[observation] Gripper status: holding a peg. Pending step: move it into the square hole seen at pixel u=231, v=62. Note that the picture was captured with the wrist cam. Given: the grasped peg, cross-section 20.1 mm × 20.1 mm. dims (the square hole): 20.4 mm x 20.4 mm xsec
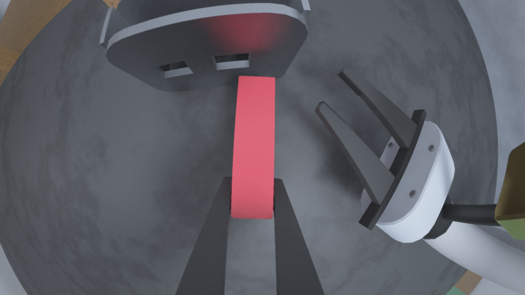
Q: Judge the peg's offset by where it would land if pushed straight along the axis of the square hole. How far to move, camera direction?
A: 8.7 mm toward the camera.

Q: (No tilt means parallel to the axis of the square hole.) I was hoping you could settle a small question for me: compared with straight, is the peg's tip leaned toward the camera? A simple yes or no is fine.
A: No

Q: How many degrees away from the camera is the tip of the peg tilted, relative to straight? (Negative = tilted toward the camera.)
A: 13°

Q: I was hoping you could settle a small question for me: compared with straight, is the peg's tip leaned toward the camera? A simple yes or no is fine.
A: No

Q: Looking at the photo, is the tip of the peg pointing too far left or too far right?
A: It's pointing too far right.

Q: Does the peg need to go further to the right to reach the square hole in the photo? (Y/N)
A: N
